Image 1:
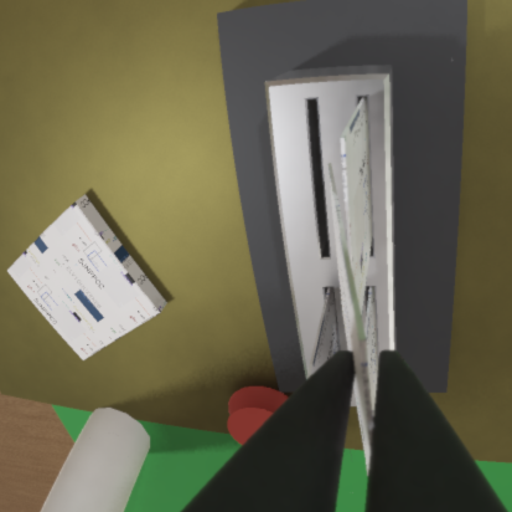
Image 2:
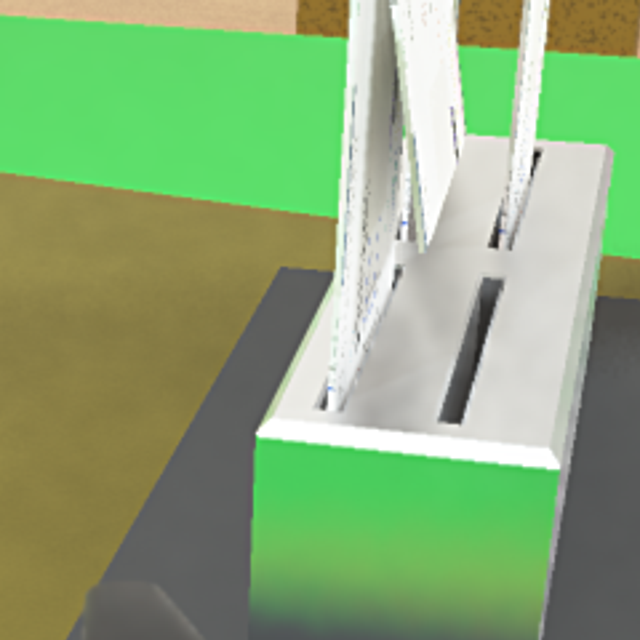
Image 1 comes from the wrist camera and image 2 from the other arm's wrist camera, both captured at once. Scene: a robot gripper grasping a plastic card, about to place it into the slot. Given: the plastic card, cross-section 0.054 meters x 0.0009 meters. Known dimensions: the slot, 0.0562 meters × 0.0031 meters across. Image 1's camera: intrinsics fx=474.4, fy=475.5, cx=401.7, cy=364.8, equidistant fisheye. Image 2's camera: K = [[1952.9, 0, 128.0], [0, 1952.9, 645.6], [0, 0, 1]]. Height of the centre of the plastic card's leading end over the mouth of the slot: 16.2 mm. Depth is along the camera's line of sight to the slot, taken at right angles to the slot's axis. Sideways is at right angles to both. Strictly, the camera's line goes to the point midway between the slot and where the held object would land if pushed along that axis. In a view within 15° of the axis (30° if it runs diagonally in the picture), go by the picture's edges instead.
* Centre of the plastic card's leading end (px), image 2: (444, 190)
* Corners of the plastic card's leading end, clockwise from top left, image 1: (328, 167), (331, 167), (345, 314), (342, 314)
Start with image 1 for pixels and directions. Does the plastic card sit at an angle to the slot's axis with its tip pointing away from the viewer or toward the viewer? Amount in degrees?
Away, 5°
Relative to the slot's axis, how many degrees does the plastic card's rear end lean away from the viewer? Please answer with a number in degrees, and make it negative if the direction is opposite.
-5
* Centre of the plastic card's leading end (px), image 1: (337, 246)
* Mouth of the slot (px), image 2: (473, 341)
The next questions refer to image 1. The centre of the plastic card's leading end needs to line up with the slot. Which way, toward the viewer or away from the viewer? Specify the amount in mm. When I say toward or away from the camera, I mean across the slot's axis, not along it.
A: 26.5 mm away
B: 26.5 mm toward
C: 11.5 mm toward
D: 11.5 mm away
C
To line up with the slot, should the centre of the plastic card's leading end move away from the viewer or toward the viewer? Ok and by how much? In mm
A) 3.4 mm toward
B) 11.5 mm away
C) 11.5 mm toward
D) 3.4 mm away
C
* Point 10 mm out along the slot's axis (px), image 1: (312, 193)
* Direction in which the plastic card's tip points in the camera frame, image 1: [-0.18, -0.63, 0.75]
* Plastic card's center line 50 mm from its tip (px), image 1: (352, 342)
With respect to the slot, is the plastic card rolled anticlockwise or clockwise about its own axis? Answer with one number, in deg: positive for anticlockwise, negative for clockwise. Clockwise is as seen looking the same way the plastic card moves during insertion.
1
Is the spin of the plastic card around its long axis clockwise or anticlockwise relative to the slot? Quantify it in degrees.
Anticlockwise, 1°
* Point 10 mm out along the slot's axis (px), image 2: (479, 273)
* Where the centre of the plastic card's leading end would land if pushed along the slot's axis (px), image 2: (435, 298)
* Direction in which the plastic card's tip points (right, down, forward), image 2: [0.18, 0.86, 0.47]
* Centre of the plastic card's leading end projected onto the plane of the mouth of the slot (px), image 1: (342, 225)
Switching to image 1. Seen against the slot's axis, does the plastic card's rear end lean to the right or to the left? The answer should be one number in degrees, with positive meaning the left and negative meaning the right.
-9
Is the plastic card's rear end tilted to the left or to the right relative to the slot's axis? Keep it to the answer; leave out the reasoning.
Right
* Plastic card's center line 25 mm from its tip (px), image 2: (426, 13)
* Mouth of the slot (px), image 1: (318, 183)
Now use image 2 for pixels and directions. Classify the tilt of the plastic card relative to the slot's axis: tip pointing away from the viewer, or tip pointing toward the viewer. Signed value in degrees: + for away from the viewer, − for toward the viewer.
0
